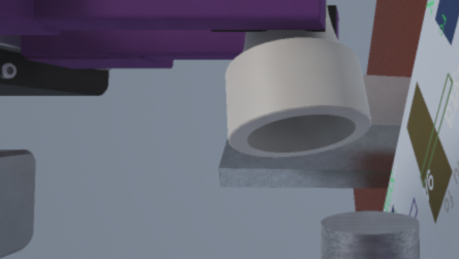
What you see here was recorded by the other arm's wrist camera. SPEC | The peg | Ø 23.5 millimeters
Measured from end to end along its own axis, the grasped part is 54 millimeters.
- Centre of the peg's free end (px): (370, 221)
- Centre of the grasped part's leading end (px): (302, 135)
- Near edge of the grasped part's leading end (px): (291, 109)
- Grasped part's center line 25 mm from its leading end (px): (291, 46)
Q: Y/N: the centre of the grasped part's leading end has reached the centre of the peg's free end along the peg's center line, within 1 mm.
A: No
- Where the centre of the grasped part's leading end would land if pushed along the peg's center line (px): (301, 224)
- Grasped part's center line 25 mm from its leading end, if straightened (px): (304, 32)
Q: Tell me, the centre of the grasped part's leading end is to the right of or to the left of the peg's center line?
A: Left
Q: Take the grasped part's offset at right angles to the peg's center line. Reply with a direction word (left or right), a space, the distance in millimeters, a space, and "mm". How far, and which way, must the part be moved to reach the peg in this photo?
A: right 16 mm
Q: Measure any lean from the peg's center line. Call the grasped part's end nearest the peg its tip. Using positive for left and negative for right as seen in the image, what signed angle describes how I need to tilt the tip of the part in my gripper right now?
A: 9.0°
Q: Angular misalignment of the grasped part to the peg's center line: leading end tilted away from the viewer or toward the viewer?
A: Toward
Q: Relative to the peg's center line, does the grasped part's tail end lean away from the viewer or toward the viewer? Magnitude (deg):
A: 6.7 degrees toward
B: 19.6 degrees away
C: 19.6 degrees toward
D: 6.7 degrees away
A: B
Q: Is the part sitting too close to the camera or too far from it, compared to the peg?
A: Too close
